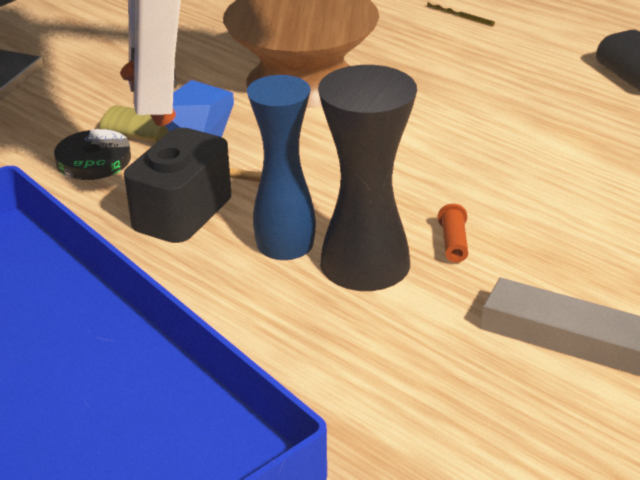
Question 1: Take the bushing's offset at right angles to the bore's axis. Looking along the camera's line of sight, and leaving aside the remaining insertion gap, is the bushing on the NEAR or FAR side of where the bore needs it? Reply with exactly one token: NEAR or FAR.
NEAR
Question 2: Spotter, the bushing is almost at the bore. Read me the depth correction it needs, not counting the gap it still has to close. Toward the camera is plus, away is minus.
-4.9 mm
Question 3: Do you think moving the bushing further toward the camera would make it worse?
Yes
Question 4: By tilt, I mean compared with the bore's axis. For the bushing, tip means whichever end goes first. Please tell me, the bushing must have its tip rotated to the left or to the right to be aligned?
To the left.
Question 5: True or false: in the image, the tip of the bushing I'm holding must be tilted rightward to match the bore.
False
